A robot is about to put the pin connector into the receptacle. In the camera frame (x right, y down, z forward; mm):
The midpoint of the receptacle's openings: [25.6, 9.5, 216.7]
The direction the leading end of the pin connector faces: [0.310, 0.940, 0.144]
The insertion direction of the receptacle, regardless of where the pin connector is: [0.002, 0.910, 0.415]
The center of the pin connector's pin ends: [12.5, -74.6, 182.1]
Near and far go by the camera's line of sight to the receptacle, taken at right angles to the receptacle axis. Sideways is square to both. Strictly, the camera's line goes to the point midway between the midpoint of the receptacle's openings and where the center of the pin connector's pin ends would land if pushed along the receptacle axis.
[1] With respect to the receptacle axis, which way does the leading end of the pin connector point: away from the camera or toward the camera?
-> toward
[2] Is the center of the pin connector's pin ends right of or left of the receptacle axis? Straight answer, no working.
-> left
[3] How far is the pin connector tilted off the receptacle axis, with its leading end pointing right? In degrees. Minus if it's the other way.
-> 19
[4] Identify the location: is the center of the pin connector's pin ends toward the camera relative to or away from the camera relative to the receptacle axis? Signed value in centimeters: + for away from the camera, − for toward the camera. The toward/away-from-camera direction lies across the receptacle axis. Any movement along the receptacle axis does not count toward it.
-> 0.2
